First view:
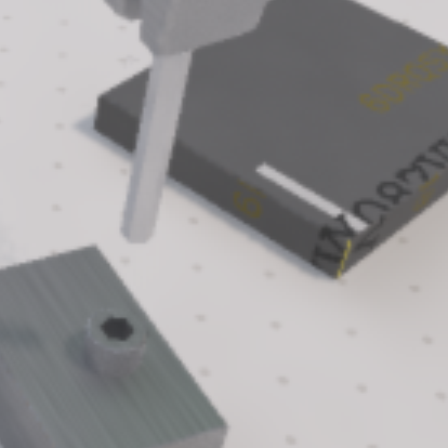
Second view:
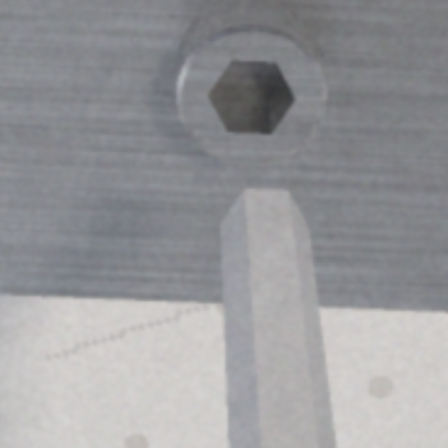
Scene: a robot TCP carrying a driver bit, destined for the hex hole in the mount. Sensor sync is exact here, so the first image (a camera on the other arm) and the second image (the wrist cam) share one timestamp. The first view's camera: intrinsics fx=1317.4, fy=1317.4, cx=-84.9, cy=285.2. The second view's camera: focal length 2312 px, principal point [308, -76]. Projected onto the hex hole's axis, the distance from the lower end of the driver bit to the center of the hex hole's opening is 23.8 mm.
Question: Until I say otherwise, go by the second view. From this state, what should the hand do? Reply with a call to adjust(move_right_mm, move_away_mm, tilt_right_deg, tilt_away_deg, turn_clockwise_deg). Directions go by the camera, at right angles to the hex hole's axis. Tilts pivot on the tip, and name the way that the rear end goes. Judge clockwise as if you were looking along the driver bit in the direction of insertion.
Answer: adjust(-0.2, 0.0, 0, 0, 0)
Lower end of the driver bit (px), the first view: [136, 235]
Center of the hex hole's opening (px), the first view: [117, 328]
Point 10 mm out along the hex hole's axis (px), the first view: [124, 290]
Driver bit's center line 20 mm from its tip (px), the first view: [154, 145]
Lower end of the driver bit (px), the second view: [264, 223]
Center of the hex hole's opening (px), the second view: [251, 97]
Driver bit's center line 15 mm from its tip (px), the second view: [272, 323]
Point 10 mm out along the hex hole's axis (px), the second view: [255, 145]
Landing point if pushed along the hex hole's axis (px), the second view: [254, 97]
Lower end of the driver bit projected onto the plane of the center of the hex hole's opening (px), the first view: [117, 329]
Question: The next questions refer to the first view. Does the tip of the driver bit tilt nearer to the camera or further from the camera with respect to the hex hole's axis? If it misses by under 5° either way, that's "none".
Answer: none
